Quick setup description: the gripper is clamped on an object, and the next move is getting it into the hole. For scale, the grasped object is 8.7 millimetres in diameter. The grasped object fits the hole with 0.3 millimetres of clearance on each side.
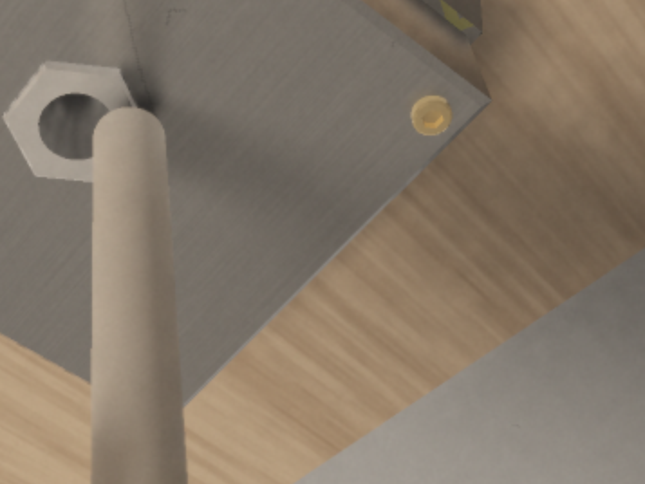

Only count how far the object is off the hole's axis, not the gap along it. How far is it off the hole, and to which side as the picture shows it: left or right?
6 mm to the right

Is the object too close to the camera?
Yes.

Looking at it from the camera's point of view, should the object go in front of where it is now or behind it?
behind
